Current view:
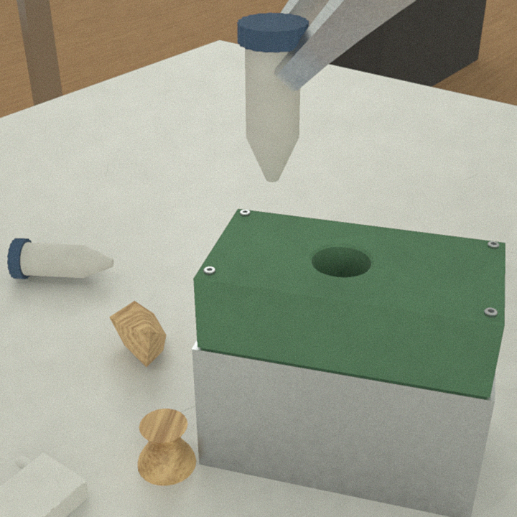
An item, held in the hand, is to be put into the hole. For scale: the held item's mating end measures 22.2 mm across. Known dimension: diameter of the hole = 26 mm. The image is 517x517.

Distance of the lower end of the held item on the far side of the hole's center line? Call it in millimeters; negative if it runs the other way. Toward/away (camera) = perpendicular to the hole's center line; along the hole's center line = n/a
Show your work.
Tip at (272, 179), hole at (341, 259)
Gap along the axis ≈ 32.3 mm
Pushed straight in, it lands at (271, 243)
Its miss has a component of 13.6 px away from the camera
Scale that way ≈ 1.16 px/mm
Offset = 13.6 / 1.16 = 11.7 mm
Answer: 11.7
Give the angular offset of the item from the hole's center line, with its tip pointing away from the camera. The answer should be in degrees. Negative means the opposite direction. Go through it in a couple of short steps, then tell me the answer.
If it were straight, the item would be seen about 64° from end-on
It's seen about 64° from end-on
Its tail end leans 64 - 64 = 0°
Answer: 0
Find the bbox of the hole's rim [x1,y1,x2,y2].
[311, 244, 371, 275]
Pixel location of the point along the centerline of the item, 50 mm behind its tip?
(272, 65)
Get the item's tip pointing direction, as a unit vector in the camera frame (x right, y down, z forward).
[0.00, 0.85, 0.52]
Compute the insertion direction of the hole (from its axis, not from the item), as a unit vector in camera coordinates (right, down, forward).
[0.00, 0.85, 0.52]
